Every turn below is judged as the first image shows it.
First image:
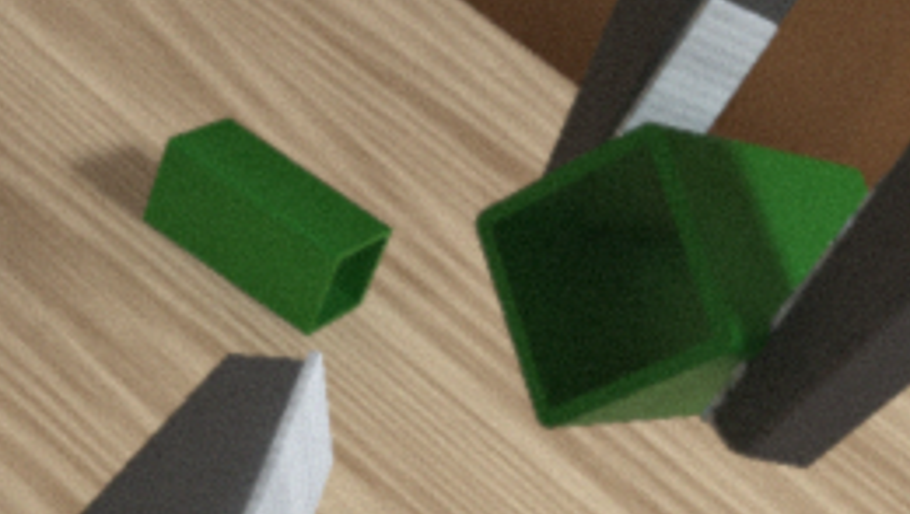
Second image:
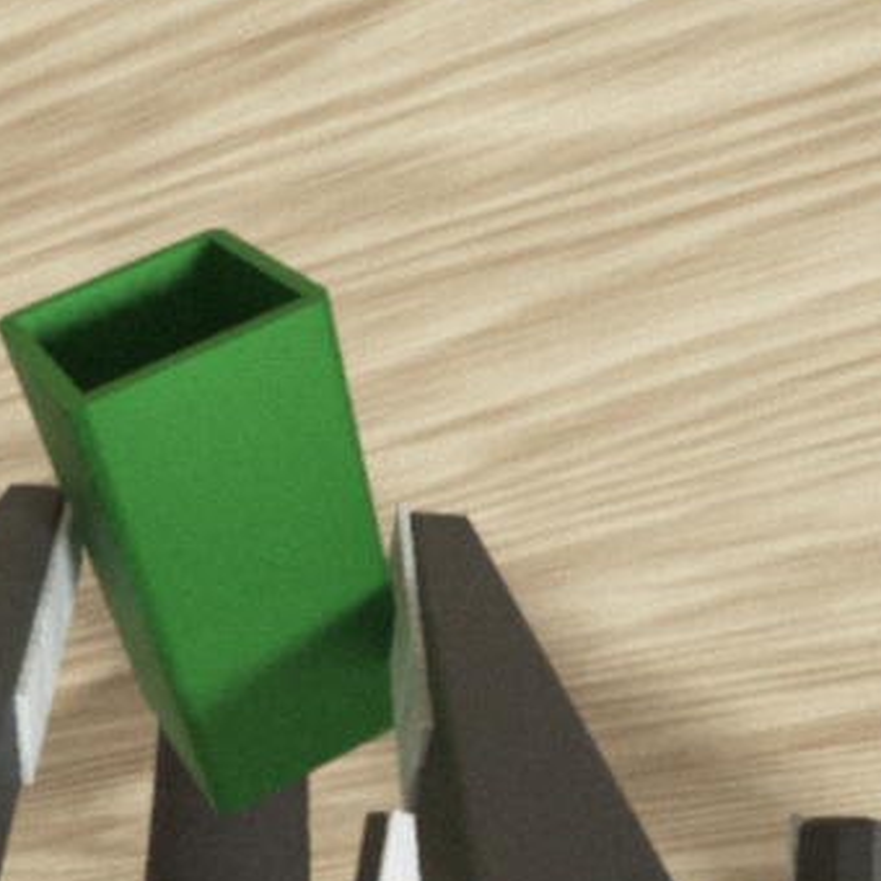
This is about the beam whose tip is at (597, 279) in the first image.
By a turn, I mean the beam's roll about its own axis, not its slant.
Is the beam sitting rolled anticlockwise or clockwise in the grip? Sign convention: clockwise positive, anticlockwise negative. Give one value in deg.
+28
